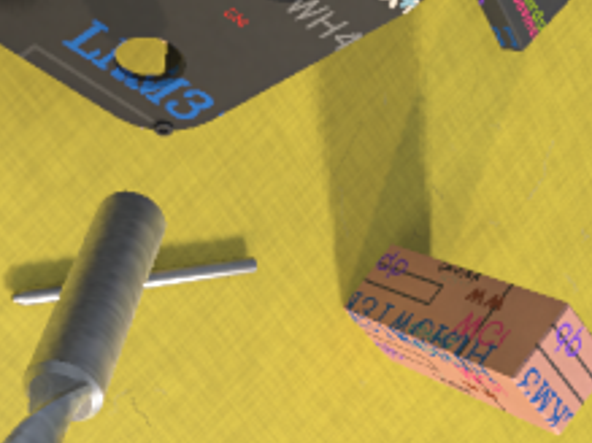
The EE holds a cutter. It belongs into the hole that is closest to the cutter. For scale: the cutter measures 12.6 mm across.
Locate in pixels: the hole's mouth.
(146, 63)
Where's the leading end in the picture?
(132, 216)
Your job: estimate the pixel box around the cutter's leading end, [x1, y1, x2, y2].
[105, 193, 160, 239]
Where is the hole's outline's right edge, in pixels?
(181, 66)
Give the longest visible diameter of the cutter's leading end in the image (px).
56
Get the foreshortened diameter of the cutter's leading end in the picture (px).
44
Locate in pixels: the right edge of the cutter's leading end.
(160, 221)
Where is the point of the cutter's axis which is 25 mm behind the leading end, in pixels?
(96, 305)
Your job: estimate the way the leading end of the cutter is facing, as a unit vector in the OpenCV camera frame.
[0.28, -0.64, 0.71]
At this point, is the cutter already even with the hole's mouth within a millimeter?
no
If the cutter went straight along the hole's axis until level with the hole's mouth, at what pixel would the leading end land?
(147, 63)
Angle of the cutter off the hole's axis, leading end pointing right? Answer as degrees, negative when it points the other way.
10
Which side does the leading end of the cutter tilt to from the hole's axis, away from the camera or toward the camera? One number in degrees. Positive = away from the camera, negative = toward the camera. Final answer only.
20
